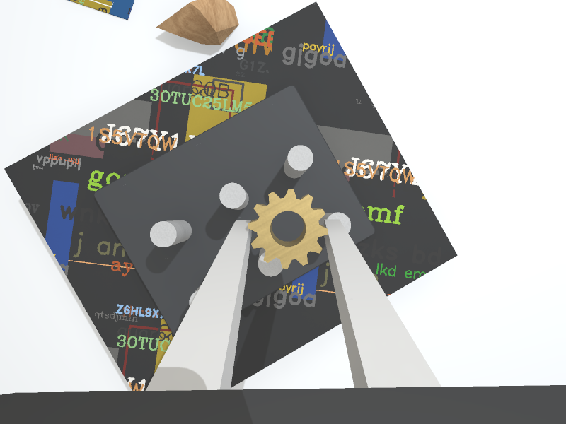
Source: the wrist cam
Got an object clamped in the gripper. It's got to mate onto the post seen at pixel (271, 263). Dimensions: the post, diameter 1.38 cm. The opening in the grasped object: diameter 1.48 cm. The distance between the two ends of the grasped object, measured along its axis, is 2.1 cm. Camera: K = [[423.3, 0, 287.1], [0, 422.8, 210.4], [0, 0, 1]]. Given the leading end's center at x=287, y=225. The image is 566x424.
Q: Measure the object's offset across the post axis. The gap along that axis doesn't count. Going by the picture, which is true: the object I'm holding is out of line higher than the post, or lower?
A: higher
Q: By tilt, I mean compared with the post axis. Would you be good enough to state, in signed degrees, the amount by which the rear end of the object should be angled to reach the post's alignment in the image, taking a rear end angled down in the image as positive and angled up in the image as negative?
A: -2°
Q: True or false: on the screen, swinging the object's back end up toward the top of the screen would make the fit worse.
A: False
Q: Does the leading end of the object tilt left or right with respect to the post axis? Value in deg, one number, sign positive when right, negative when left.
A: 3
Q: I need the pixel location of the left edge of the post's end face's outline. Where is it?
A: x=258, y=263
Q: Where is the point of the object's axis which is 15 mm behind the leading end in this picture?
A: x=287, y=227
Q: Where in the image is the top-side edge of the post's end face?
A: x=271, y=250
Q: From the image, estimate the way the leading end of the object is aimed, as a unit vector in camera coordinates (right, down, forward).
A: [-0.01, -0.03, 1.00]
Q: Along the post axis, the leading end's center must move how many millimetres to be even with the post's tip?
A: Can't tell exactly from nearly end-on: roughly 14 to 38 mm. A side view would help.
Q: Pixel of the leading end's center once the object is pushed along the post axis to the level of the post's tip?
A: x=284, y=224
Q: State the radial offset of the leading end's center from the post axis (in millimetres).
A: 22.1
